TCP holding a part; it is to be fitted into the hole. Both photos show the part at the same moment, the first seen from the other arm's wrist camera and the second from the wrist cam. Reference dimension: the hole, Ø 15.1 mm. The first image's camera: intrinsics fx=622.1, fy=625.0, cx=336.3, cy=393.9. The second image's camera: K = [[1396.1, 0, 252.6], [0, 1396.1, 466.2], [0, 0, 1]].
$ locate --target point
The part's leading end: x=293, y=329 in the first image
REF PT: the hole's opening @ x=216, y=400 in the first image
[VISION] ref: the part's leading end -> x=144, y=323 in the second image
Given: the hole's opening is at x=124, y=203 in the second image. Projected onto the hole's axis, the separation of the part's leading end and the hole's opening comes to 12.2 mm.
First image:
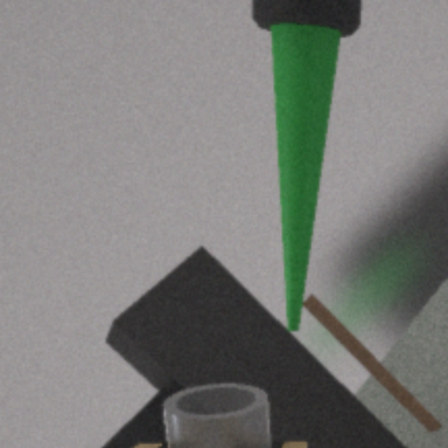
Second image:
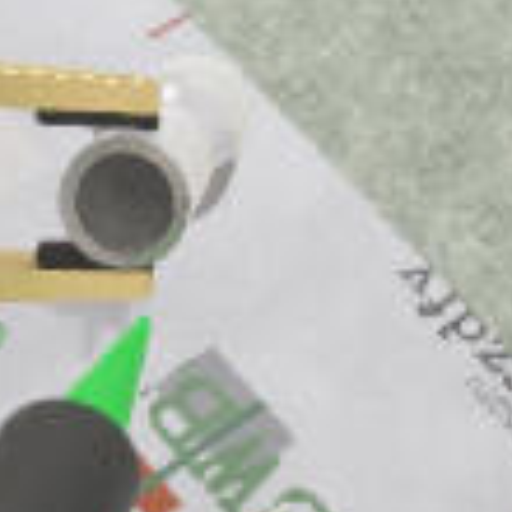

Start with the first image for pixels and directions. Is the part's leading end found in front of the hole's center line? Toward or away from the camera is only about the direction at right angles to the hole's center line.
no

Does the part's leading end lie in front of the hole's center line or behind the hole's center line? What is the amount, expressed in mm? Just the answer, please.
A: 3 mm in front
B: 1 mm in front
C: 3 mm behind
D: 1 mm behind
C

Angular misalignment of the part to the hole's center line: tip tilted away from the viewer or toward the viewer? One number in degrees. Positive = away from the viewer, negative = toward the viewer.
4.1

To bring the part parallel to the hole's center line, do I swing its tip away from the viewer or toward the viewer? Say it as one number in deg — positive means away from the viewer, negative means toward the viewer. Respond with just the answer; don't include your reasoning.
-4.1

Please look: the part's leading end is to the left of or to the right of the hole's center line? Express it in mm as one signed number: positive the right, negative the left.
16

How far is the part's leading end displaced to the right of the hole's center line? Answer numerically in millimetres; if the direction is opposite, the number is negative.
16
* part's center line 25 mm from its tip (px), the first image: x=299, y=193
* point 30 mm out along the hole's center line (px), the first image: x=201, y=239
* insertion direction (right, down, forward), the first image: [0.02, 0.94, 0.34]
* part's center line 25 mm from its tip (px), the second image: x=110, y=386
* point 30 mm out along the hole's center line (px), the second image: x=95, y=239
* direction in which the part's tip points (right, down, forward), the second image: [0.10, -0.41, 0.90]
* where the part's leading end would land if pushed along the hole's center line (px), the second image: x=153, y=304
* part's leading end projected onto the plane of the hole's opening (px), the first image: x=296, y=389

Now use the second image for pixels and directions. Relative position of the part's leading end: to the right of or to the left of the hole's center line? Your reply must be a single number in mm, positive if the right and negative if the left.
4

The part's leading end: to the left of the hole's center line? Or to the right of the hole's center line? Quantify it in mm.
right, 4 mm
